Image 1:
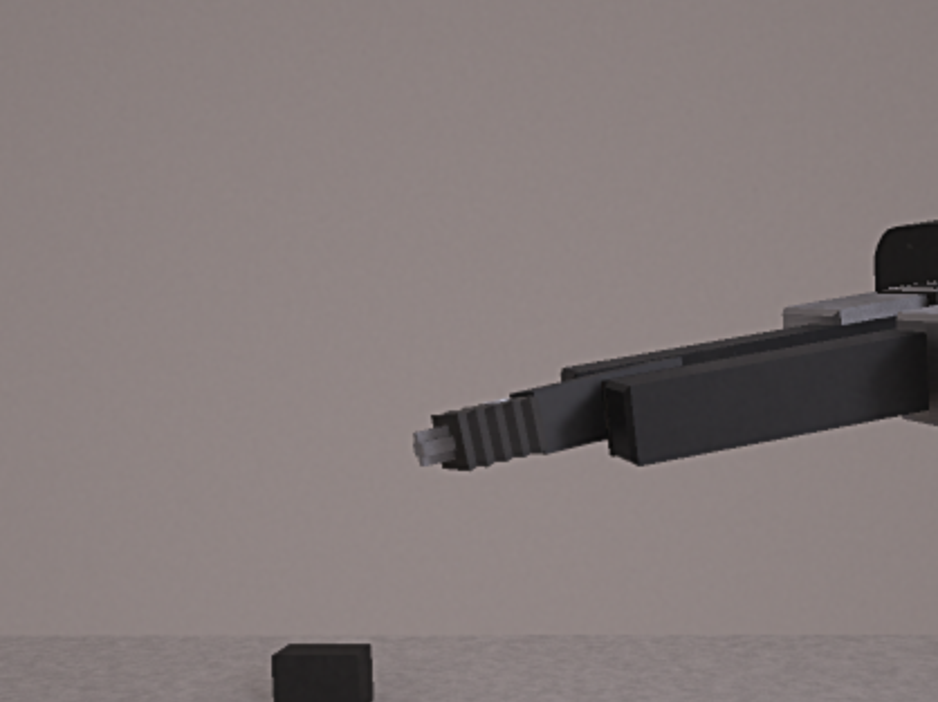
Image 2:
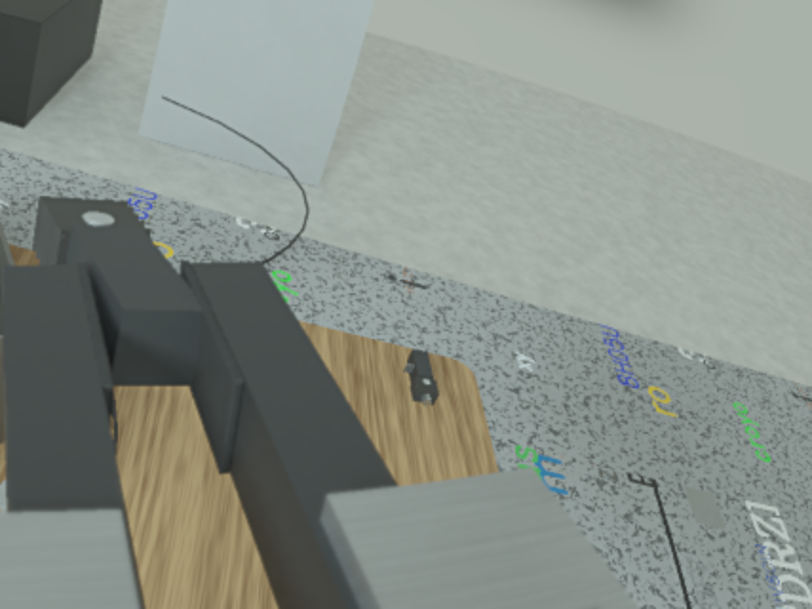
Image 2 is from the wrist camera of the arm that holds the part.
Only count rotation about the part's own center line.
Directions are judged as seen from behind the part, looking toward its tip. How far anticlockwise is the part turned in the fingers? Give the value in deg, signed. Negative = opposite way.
-7
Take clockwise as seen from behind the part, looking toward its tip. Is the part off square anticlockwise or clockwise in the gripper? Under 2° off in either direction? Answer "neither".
Clockwise
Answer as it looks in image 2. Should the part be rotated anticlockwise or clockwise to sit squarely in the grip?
Anticlockwise
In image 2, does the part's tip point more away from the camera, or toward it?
Away
